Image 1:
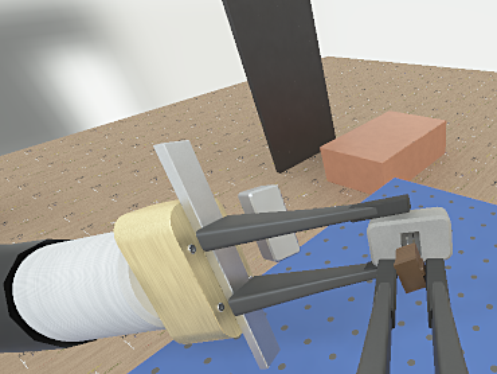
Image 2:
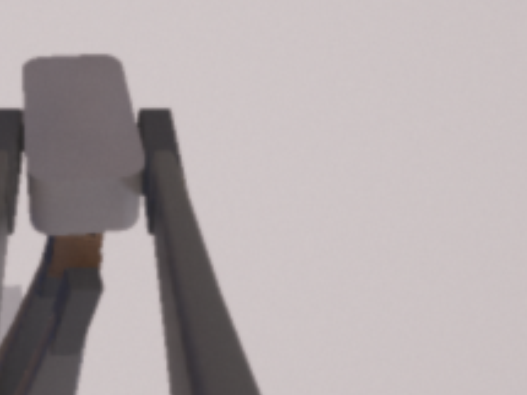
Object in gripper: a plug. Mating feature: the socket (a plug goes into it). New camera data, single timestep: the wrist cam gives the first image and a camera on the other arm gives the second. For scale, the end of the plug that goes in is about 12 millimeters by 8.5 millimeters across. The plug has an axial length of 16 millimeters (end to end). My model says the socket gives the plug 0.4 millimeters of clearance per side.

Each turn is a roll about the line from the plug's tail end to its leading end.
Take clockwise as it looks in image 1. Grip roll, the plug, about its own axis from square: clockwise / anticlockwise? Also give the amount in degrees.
20 deg anticlockwise

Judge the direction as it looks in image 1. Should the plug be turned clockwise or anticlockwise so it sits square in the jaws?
clockwise

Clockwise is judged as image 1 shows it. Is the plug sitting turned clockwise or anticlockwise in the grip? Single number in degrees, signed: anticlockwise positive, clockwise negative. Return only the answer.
20

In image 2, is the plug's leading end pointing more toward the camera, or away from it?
toward

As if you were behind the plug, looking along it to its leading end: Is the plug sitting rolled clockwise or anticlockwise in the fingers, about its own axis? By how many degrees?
20 deg anticlockwise
